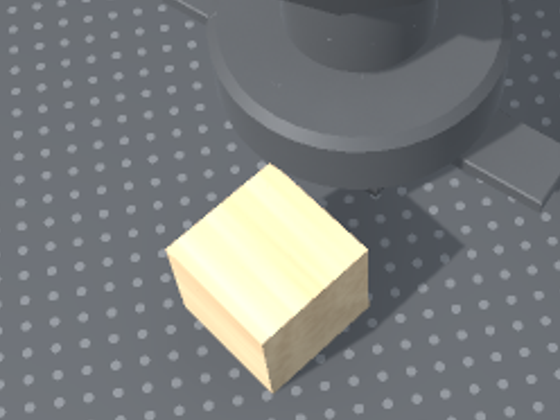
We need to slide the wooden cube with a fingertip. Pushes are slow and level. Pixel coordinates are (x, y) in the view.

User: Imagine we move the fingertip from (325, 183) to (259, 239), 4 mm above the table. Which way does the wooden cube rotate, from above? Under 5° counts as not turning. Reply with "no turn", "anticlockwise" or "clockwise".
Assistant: anticlockwise
